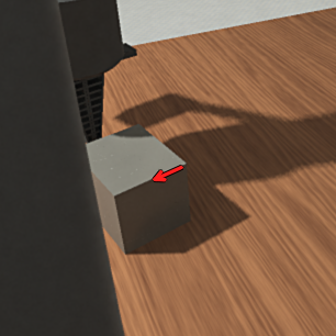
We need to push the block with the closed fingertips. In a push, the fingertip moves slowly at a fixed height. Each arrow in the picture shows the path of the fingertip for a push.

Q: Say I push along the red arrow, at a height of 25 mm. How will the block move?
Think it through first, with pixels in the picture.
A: The push goes from [181, 167] to [154, 179].
In the picture, it goes mostly left.
The center of mass is at [132, 185]. Projected to the push's height, it's at [133, 189].
The push's line passes through the center of mass.
Pushing left, through the center of mass, slides it with almost no turn.
Answer: It slides along with almost no turn.
